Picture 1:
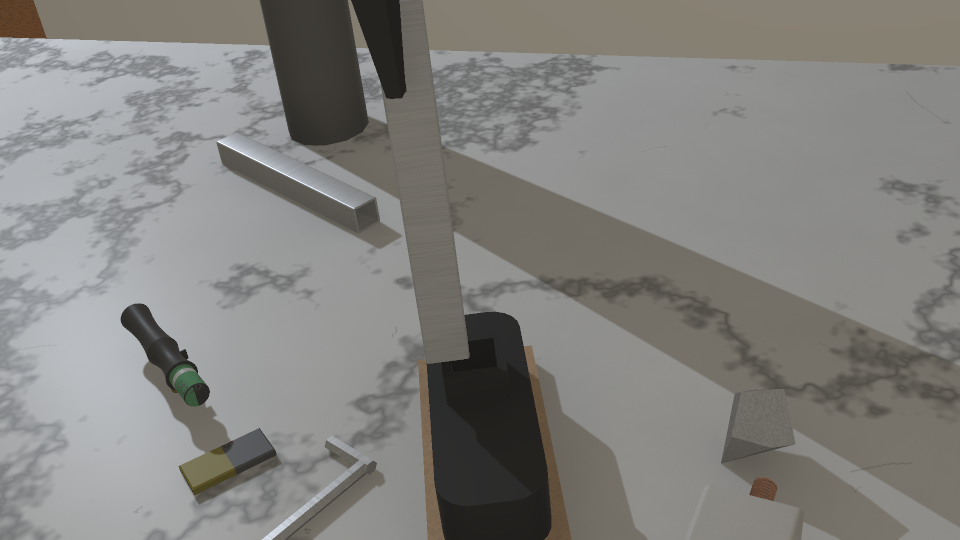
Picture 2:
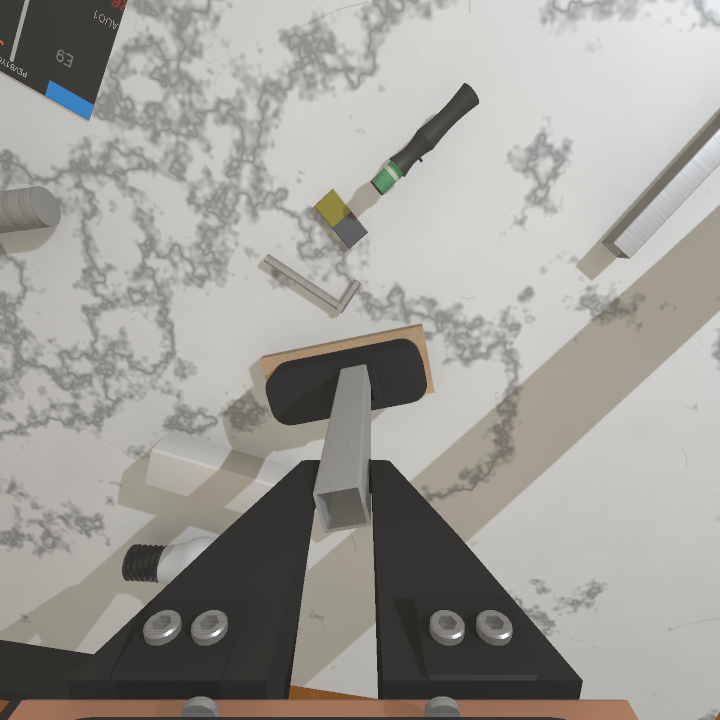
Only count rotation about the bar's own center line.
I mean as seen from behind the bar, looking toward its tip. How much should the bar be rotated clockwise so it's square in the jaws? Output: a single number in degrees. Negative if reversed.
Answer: 12

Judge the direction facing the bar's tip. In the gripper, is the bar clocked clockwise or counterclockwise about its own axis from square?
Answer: clockwise

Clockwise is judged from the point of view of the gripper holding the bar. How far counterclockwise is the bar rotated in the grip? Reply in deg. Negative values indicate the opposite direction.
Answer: 12

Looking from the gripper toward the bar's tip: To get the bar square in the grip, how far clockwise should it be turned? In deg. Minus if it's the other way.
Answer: 12

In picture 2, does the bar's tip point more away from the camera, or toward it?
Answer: away
